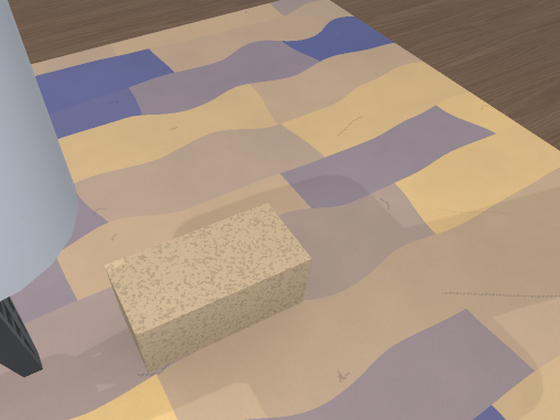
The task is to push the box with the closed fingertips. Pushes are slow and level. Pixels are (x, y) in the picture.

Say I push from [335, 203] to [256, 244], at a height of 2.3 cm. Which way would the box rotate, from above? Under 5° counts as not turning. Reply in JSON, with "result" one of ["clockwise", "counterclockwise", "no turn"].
{"result": "no turn"}

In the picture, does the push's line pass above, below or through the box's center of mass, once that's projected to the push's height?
Through it

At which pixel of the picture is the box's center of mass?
[210, 284]

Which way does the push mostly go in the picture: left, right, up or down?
left
